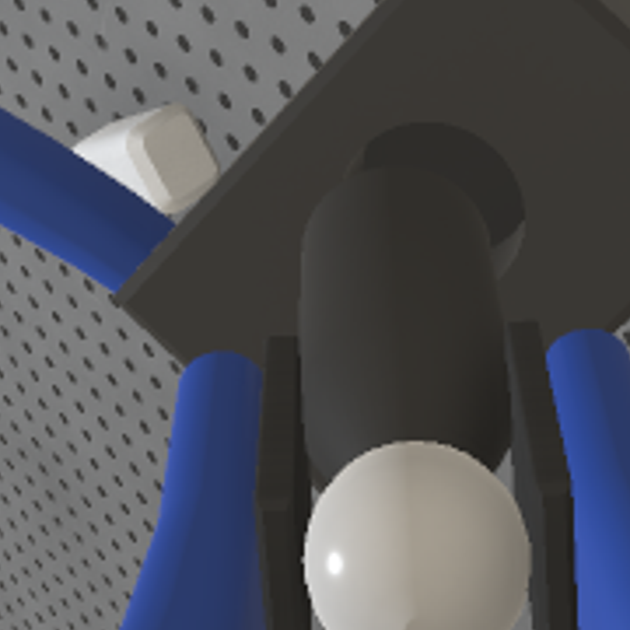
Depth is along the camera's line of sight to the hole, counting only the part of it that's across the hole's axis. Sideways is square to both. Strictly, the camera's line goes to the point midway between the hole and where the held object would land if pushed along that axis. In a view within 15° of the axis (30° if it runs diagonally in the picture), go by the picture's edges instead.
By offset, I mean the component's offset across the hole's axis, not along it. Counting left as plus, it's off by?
1.3 mm

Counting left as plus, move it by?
-1.3 mm

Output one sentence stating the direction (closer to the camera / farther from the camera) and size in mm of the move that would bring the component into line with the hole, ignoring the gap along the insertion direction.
Move it 2.3 mm farther from the camera.

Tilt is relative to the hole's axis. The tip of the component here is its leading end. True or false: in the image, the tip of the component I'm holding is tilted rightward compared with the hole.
False

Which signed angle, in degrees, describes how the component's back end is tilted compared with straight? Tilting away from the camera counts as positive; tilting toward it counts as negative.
+4°

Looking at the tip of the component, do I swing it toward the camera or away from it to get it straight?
Away

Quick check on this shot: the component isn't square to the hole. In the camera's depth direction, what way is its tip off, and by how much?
Toward the camera, 4°
